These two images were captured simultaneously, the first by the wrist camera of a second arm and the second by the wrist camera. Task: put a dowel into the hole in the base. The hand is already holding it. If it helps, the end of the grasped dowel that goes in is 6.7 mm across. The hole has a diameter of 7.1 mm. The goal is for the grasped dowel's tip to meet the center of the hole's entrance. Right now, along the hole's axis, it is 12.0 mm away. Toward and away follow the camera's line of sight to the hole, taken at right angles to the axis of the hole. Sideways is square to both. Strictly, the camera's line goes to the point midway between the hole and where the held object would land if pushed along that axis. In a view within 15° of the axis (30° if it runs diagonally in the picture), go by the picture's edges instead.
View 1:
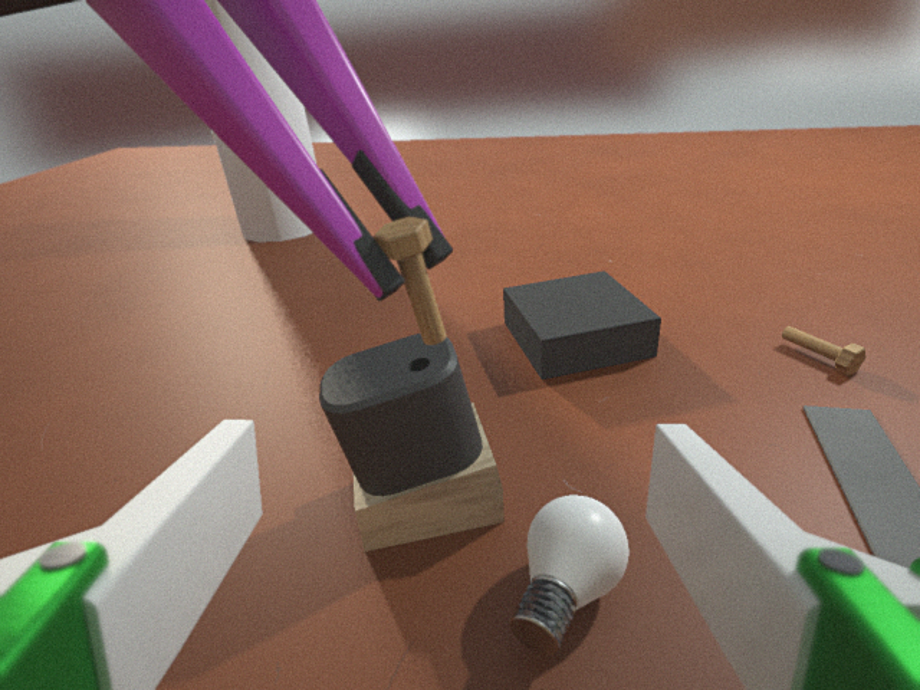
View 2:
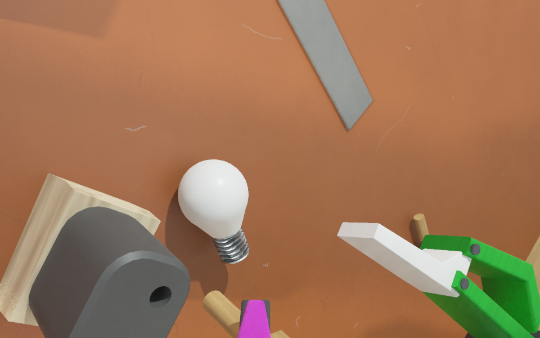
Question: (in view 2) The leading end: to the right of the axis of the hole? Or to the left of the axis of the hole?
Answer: right
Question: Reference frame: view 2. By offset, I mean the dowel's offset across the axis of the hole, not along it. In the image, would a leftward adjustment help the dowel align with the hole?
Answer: Yes
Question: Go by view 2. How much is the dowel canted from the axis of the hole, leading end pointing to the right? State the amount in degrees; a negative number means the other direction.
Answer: 0.0
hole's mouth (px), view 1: x=418, y=364
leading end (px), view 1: x=434, y=338
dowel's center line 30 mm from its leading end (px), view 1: x=403, y=240
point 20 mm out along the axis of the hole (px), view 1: x=399, y=308
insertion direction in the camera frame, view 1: [0.24, 0.82, 0.53]
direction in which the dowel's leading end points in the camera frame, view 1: [0.24, 0.82, 0.53]
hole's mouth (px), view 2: x=160, y=297
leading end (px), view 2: x=212, y=300
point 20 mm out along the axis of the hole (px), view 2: x=192, y=332
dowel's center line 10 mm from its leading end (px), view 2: x=230, y=318
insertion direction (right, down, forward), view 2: [-0.58, -0.30, 0.76]
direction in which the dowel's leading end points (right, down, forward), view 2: [-0.58, -0.30, 0.76]
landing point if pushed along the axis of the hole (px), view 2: x=192, y=281
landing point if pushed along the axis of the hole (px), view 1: x=445, y=372
